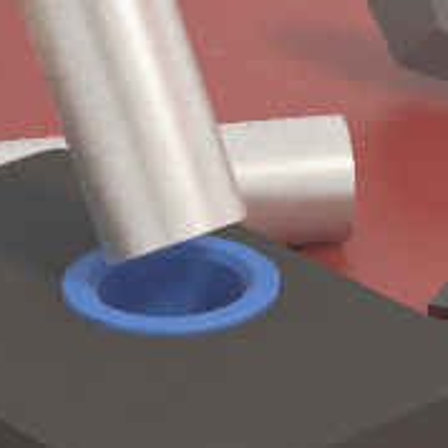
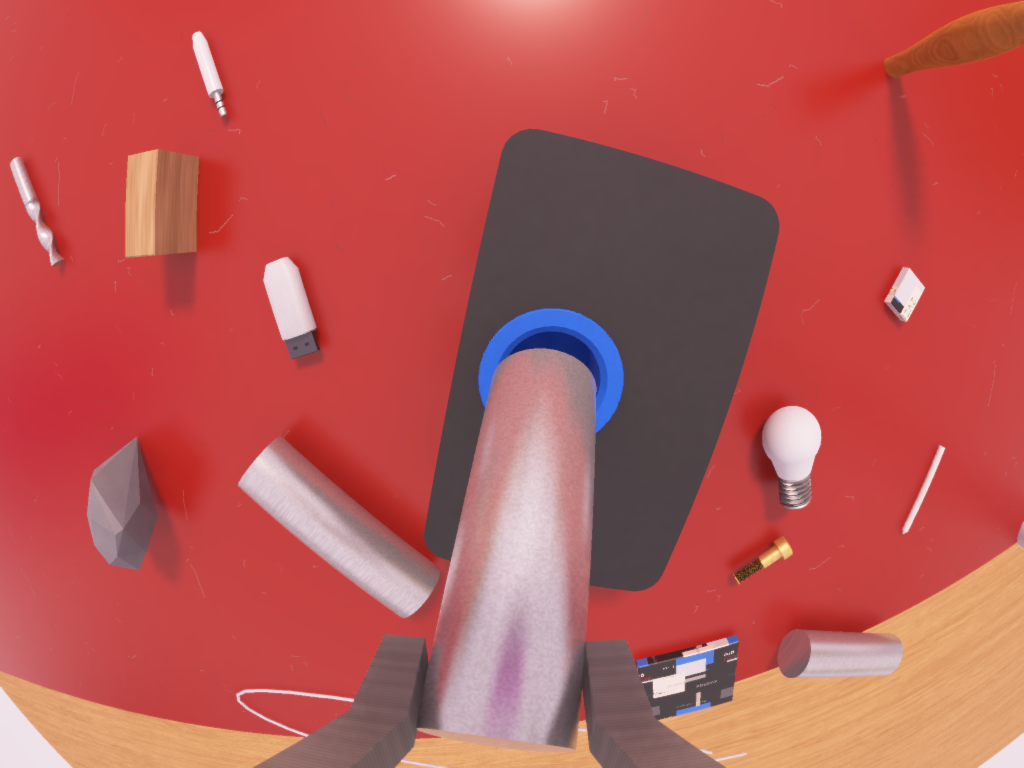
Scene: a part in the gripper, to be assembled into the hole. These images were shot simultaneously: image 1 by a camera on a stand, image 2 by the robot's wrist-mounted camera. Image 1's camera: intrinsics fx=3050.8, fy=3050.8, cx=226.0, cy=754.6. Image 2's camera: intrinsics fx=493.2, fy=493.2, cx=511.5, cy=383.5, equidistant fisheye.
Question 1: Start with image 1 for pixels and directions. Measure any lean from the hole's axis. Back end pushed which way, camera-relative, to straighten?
Toward the camera.
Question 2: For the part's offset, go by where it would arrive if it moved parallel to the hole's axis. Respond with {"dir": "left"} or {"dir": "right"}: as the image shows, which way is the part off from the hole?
{"dir": "right"}
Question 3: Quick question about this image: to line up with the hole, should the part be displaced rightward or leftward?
It should be displaced leftward.
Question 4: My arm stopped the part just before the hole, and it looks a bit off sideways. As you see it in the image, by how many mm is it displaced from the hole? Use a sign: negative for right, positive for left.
-1.9 mm
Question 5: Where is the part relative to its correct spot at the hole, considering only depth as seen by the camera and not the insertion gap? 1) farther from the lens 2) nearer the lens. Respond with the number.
1
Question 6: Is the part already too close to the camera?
No
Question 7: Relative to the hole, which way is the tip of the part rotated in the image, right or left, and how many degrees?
Right, 17 degrees
